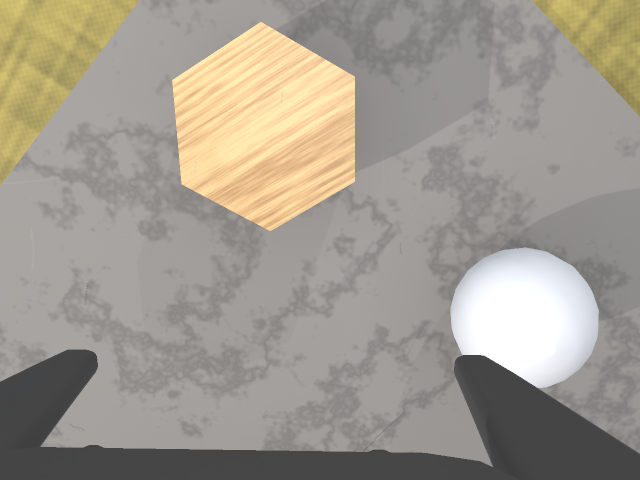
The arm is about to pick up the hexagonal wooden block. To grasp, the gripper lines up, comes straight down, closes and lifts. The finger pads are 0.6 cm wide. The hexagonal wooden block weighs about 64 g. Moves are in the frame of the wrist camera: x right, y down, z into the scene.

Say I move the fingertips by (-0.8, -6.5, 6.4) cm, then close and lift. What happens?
It's held firmly, and lifts cleanly.

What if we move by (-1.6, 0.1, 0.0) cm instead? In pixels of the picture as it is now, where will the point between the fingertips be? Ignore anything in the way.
(201, 369)

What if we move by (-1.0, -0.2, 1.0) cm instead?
(235, 345)
